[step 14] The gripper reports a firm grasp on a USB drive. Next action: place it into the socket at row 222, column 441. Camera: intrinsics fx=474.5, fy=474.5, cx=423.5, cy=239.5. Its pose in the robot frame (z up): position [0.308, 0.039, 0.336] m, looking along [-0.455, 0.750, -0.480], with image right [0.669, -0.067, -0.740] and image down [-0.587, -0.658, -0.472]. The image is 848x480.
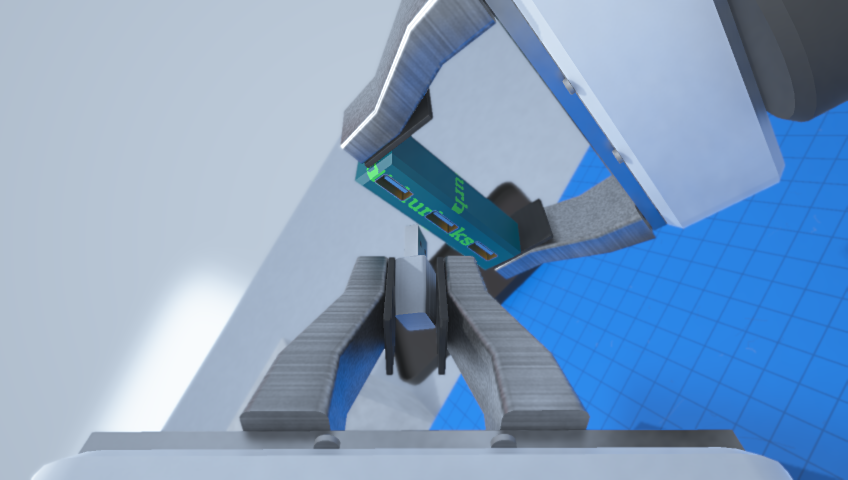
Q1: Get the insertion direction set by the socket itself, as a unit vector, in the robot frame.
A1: [0.21, 0.98, 0.06]
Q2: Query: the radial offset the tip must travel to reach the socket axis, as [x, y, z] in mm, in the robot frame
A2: [-0.2, 0.8, -11.9]
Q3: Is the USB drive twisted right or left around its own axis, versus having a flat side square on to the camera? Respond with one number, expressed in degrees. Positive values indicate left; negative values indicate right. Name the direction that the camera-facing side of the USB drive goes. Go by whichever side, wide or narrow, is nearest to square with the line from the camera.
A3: 16
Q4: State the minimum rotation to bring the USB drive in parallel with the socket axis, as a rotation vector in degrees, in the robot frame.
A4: [-6, 1, 4]
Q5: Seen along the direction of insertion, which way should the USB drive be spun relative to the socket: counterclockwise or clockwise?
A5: It should be spun counterclockwise.
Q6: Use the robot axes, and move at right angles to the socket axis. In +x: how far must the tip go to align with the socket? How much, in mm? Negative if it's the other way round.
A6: -0.2
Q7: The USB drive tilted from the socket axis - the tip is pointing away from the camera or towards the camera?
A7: Towards
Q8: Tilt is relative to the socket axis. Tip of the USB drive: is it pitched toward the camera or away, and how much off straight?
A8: Toward, 7°
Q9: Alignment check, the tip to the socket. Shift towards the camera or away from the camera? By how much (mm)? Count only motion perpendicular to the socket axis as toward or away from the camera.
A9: Away, 8.2 mm
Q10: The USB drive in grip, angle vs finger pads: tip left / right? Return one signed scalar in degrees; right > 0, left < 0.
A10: 0
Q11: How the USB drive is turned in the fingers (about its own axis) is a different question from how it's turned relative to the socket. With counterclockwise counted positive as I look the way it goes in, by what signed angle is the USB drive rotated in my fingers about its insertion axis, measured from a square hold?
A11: 16°
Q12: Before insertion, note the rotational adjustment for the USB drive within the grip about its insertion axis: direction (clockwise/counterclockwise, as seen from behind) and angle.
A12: Clockwise, 16°
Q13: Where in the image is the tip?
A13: (416, 233)
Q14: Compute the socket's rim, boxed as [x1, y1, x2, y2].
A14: [424, 210, 458, 233]
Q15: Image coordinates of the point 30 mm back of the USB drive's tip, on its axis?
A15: (416, 320)
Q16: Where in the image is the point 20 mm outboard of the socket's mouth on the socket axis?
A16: (441, 268)
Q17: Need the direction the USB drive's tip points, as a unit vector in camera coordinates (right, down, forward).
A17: [-0.01, -0.86, 0.50]
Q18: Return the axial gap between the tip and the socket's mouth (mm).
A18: 12.2 mm
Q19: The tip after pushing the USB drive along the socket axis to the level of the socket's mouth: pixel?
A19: (417, 206)
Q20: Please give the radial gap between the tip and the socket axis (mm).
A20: 11.9 mm
